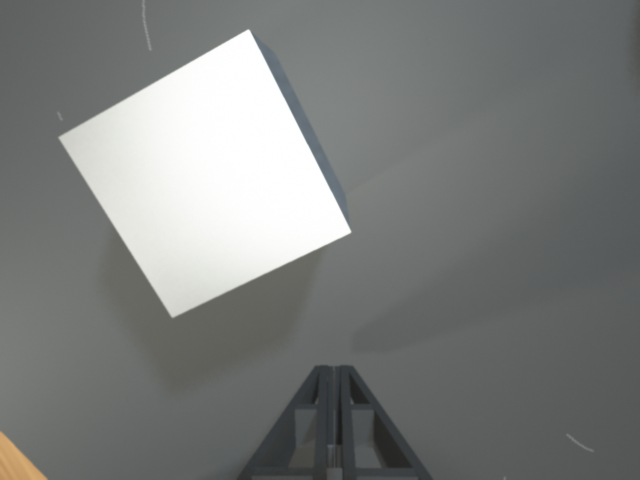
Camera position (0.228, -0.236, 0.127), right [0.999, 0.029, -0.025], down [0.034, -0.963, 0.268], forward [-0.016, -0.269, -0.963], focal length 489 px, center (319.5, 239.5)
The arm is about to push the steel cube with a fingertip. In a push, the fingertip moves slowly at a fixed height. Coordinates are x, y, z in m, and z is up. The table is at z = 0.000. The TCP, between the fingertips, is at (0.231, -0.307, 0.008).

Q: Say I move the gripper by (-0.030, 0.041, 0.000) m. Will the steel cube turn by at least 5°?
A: Yes.

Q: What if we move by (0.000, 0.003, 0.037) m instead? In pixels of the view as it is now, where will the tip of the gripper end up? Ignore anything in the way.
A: (335, 460)

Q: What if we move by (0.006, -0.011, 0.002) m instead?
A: (353, 412)
